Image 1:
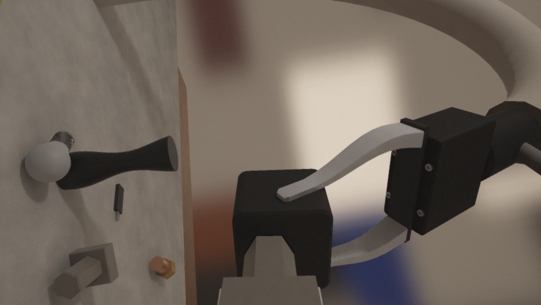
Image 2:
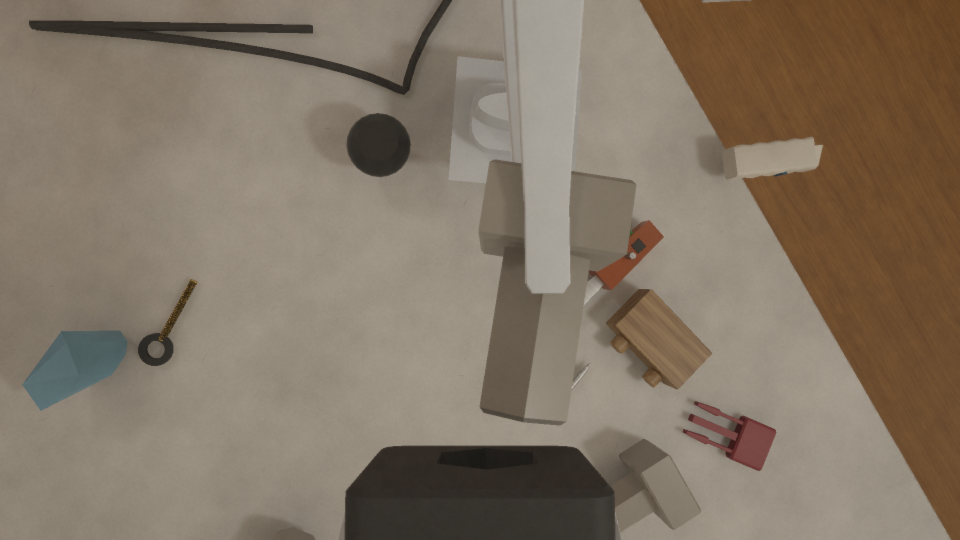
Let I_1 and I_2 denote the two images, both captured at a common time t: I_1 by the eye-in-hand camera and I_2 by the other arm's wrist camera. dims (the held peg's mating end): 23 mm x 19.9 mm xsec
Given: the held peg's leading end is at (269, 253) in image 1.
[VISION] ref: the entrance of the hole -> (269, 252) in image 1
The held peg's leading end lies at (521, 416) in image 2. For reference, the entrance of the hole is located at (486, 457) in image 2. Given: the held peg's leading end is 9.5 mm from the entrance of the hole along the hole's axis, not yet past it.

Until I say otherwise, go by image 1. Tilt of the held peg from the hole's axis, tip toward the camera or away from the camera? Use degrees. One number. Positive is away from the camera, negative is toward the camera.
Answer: +9
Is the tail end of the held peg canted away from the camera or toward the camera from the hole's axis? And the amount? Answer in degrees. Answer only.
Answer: 9 degrees toward
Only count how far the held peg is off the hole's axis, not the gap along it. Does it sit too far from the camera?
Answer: No.
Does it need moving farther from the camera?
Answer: Yes.
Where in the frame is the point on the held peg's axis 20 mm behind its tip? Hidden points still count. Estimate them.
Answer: (269, 280)
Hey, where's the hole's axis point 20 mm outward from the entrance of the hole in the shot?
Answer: (269, 283)
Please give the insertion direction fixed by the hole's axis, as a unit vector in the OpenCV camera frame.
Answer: [-0.01, -0.44, 0.90]
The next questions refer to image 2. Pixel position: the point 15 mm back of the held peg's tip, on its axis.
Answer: (530, 352)
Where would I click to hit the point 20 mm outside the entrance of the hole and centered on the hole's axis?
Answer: (486, 371)
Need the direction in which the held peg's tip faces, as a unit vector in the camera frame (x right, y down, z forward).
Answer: [-0.16, 0.98, -0.09]
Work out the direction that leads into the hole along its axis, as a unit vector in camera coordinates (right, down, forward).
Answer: [0.00, 1.00, -0.10]
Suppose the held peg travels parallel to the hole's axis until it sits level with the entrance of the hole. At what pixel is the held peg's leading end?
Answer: (521, 457)
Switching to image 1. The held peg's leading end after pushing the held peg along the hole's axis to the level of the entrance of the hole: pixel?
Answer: (269, 240)
